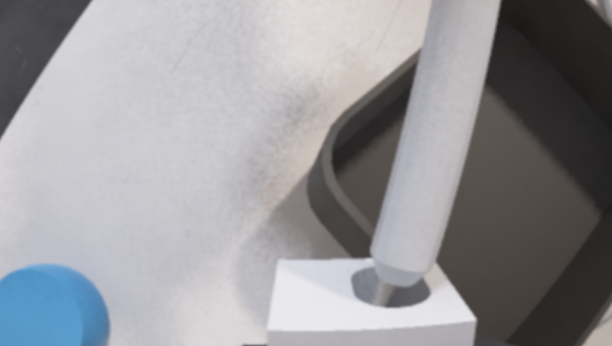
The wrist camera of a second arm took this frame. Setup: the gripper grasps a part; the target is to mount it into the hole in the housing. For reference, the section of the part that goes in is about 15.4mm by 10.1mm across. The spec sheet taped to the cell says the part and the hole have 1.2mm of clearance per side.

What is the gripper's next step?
Swing the part's rear end 13° to the left, pivoting on its leading end. Twist it 16° anticlockwise, as seen from its rear end. Shift the part 1.1 mm to the left and 2.2 mm further from the camera. Then push it straight in.
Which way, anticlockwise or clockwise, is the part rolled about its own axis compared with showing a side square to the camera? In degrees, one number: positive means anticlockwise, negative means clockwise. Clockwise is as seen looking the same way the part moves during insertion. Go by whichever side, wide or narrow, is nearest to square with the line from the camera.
0
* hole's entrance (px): x=389, y=284
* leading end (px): x=396, y=274
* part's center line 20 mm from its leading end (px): x=430, y=156
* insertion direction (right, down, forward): [0.00, 1.00, -0.05]
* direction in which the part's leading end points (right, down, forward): [-0.23, 0.97, -0.01]
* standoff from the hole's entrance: 3.0 mm
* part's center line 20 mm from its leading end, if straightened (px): x=400, y=153
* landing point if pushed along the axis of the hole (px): x=396, y=290
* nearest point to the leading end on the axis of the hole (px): x=390, y=269
